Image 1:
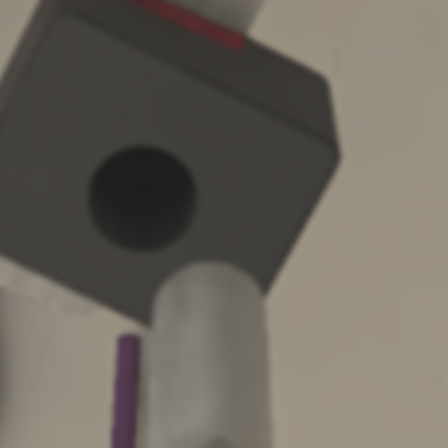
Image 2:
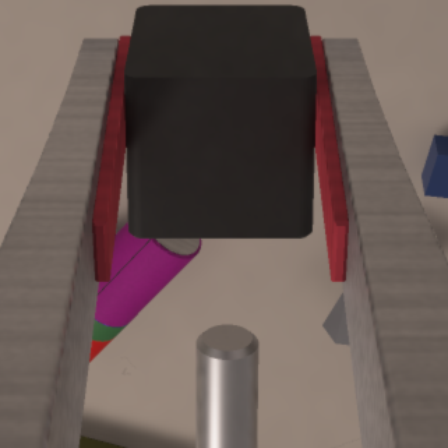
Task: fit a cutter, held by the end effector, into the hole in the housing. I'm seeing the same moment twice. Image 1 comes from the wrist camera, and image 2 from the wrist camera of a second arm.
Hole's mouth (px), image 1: (142, 199)
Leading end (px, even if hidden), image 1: (210, 312)
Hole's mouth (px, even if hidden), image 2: (214, 190)
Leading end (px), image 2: (227, 337)
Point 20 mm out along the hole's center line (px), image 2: (214, 334)
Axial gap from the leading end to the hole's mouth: 23 mm
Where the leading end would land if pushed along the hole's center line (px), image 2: (227, 173)
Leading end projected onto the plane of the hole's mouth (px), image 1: (208, 209)
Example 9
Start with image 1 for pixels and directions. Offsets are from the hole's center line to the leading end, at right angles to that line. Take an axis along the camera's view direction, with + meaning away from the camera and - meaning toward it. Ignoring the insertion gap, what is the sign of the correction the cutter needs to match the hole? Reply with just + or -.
-
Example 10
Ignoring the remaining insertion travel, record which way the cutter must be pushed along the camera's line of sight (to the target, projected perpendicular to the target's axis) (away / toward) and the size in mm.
Toward, 1 mm
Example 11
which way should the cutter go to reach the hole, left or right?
left
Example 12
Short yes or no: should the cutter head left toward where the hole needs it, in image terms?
Yes
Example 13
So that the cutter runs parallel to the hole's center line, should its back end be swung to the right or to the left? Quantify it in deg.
0 deg
